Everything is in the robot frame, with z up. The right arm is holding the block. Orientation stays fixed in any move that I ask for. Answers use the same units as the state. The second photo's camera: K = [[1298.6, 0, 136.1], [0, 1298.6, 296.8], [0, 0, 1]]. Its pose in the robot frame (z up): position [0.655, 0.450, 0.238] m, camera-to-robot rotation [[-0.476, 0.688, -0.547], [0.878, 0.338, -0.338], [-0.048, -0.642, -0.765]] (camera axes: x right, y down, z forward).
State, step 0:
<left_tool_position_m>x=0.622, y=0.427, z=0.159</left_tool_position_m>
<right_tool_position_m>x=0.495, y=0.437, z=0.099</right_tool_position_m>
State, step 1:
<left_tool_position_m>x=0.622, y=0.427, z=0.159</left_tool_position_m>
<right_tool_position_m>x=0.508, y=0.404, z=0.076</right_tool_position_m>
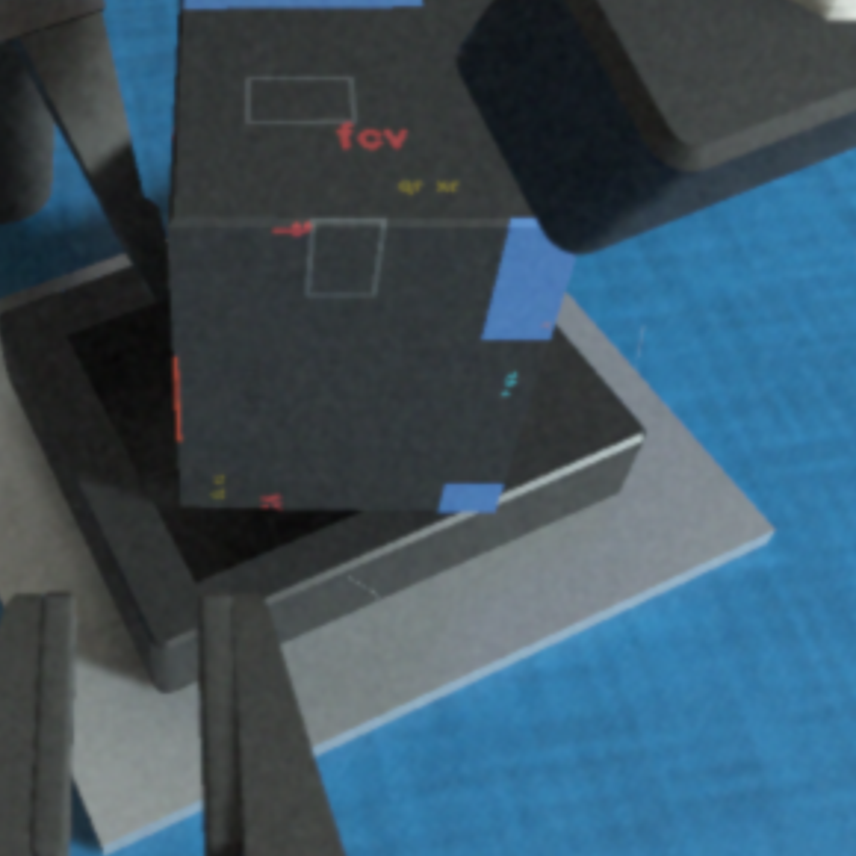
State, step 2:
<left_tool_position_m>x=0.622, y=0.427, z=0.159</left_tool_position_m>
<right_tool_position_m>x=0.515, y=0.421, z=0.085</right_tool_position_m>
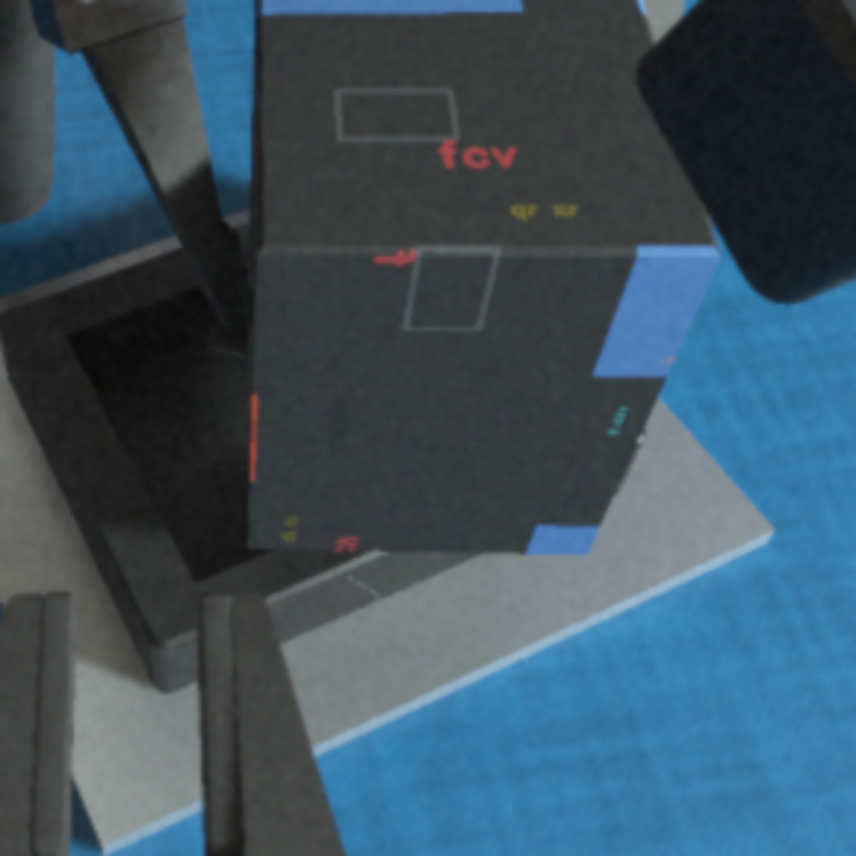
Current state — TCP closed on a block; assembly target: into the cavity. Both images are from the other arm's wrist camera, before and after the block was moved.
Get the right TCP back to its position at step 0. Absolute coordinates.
x=0.495, y=0.437, z=0.099
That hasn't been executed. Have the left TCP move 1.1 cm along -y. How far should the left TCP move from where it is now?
x=0.000, y=-0.011, z=0.000
